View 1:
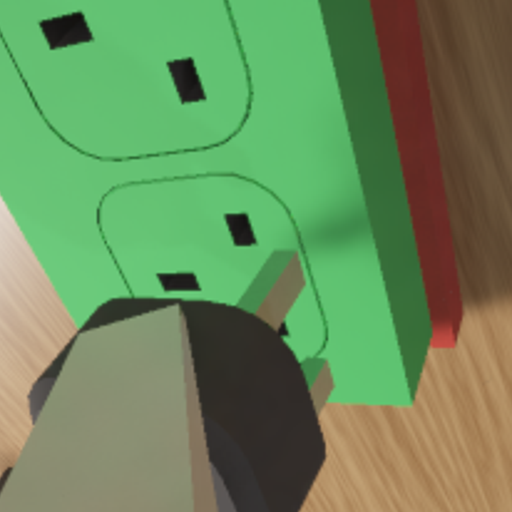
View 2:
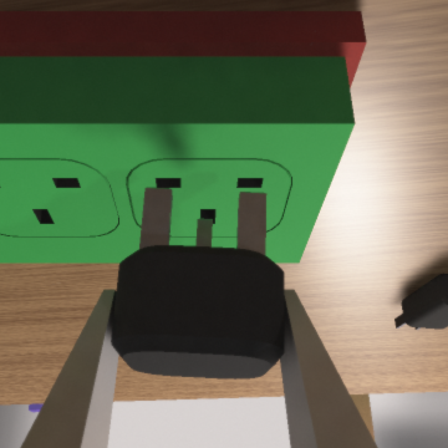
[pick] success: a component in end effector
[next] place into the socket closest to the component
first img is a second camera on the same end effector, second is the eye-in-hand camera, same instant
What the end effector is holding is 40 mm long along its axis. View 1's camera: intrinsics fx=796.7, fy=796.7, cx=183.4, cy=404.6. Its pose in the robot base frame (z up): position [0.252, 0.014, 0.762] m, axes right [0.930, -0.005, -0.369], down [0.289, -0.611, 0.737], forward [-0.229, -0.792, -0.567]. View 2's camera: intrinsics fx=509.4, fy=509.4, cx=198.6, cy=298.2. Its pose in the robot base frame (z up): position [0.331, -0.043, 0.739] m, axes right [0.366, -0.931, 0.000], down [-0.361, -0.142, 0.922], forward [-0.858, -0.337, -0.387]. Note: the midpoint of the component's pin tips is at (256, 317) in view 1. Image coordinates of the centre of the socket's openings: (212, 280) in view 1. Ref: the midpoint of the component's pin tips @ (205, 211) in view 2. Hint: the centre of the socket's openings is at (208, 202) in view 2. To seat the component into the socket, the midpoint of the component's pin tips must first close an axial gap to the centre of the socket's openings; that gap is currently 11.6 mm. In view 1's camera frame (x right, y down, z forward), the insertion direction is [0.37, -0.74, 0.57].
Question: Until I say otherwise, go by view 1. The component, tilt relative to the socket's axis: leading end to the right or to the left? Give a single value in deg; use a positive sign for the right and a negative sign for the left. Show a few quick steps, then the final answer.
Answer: Leading end at (256, 317)
10 mm back along its center line: (231, 355)
If it were straight, that would be at (237, 358)
The difference has a component of 6.5 px to the left
At about 6.09 px/mm, that's 6.5 / 6.09 = 1.1 mm
Its rear end leans asin(1.1 / 10) = 6° that way, so its leading end points to the right
Answer: 6
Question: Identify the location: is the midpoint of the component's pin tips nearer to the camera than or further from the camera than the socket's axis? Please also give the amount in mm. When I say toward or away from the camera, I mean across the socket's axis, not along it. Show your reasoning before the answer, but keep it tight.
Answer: View 1: leading end at (256, 317), socket at (212, 280)
View 2: leading end at (205, 211), socket at (208, 202)
Let g be the gap along the axis, d the offset away from view 1's camera, and s the offset to the right in view 1
s ≈ 10.0 mm
In view 1 it looks 1.8 mm out along the axis: 0.73 g + 0.69 d - 0.03 s = 1.8
In view 2 it looks -0.8 mm across the axis (right is positive): 0.78 d + 0.63 s = -0.8
Solving: g = 11.5 mm, d = -9.1 mm
Answer: nearer, 9.1 mm
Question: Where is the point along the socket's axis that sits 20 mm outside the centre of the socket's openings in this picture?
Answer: (173, 355)
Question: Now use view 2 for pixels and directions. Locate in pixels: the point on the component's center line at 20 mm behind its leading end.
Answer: (201, 286)
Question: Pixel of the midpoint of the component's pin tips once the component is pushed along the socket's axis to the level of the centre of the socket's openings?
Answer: (205, 173)
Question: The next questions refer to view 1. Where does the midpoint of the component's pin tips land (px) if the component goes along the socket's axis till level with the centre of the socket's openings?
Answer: (277, 273)
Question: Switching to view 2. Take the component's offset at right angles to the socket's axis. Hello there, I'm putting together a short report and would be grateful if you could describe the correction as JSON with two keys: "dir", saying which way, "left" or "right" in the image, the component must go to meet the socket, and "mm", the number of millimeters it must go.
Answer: {"dir": "right", "mm": 0.9}
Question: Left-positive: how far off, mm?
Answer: 0.9 mm
